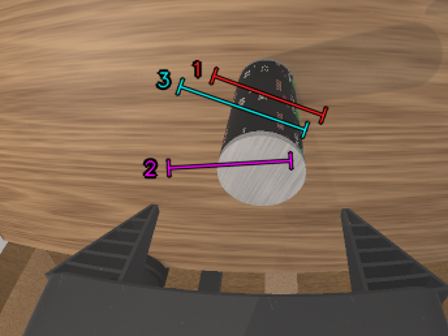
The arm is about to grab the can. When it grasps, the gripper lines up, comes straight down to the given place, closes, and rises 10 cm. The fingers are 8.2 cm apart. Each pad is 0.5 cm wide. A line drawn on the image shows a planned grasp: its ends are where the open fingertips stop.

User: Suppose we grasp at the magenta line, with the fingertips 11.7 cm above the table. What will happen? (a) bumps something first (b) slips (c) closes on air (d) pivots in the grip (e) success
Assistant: a
